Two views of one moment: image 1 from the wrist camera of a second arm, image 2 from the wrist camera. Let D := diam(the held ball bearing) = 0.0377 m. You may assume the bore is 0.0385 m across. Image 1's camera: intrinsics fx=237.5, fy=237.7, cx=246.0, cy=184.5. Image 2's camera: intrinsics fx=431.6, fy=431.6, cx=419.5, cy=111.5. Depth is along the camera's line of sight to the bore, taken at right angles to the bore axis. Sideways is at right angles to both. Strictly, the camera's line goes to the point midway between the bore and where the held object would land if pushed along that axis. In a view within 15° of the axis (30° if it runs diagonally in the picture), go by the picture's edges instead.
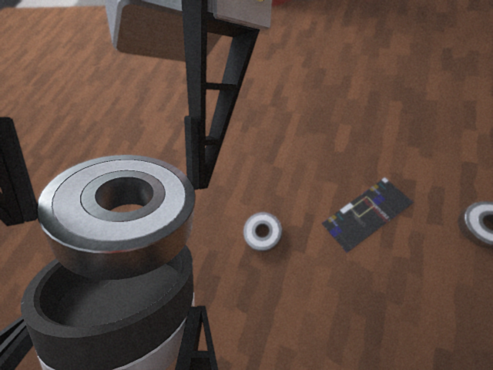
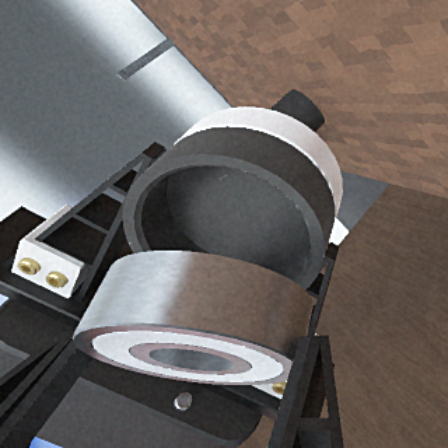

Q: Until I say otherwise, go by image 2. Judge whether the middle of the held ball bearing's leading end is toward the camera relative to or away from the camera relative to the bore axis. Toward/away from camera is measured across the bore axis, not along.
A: toward
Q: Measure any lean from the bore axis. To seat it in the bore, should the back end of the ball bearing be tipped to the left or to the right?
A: left
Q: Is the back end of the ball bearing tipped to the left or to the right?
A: right
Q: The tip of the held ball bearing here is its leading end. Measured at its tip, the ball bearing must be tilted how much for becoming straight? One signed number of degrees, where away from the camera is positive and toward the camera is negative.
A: +19°
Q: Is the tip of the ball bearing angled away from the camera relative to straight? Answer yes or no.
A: no
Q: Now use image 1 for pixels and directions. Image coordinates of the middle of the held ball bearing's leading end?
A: (128, 221)
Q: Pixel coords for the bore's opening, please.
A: (118, 268)
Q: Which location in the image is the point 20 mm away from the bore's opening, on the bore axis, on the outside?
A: (108, 211)
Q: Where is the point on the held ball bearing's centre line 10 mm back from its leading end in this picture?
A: (126, 197)
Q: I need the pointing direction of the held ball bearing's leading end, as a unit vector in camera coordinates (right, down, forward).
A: [-0.23, 0.76, 0.61]
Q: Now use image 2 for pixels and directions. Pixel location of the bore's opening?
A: (225, 239)
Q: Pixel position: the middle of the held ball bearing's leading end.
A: (216, 294)
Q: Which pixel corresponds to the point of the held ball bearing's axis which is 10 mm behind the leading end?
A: (195, 351)
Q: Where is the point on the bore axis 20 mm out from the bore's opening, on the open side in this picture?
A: (179, 314)
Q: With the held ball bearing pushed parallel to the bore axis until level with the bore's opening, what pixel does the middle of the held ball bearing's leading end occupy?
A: (246, 239)
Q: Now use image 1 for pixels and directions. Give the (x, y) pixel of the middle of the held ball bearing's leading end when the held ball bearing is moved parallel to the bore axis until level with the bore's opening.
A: (134, 263)
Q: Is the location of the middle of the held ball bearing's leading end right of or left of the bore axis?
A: right
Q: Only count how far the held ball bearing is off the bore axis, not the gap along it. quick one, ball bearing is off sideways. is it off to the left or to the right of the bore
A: to the right
